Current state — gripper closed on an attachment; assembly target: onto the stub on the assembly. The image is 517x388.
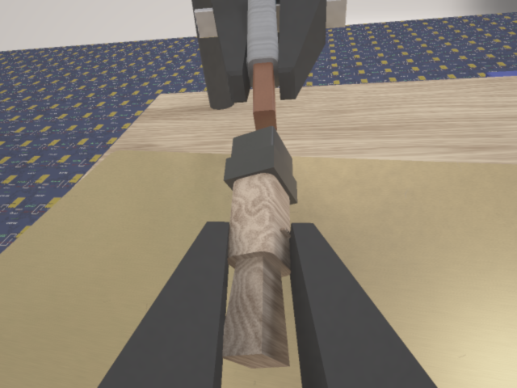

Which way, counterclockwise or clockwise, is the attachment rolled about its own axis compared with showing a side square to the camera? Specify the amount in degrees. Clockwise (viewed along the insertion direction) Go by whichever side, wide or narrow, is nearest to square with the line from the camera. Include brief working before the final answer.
Across its leading end, its midline runs from (244, 154) to (283, 143)
Square to the camera, that would run from (241, 148) to (285, 149)
So it's rolled about 26° counterclockwise
Answer: Counterclockwise, 26°
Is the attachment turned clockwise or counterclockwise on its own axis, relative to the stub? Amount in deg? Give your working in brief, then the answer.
Across its leading end, its midline runs from (244, 154) to (283, 143)
Matched to the stub, that would run from (242, 150) to (285, 148)
So it's rolled about 19° counterclockwise
Answer: Counterclockwise, 19°
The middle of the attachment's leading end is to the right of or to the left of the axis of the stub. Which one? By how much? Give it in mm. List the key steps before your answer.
Leading end at (263, 149), stub at (265, 122)
Gap along the axis ≈ 14.1 mm
Pushed straight on, it lands at (263, 124)
Its miss has a component of 2.3 px left
Scale that way ≈ 2.27 px/mm
Offset = 2.3 / 2.27 = 1.0 mm
Answer: Left, 1.0 mm
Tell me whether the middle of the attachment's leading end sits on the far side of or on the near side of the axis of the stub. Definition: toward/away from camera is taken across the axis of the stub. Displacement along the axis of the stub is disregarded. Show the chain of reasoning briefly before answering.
Leading end at (263, 149), stub at (265, 122)
Gap along the axis ≈ 14.1 mm
Pushed straight on, it lands at (263, 124)
Its miss has a component of 2.3 px to the far side
Scale that way ≈ 1.61 px/mm
Offset = 2.3 / 1.61 = 1.4 mm
Answer: Far side
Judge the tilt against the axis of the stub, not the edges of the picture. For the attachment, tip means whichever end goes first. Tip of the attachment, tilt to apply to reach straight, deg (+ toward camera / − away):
3°
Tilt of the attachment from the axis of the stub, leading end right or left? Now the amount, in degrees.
Right, 2°
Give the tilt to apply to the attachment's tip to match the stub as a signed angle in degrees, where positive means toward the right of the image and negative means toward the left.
-2°
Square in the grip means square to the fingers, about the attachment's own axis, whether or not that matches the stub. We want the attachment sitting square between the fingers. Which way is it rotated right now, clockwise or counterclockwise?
Right now it's rotated counterclockwise, by 28°.
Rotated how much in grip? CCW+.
+28°
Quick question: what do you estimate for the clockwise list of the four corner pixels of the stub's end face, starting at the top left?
(252, 111), (275, 109), (277, 131), (256, 133)
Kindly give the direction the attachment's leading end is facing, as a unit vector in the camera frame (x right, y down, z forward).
[0.02, -0.81, 0.59]
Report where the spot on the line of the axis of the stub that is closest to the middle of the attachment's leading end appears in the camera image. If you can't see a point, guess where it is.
(265, 146)
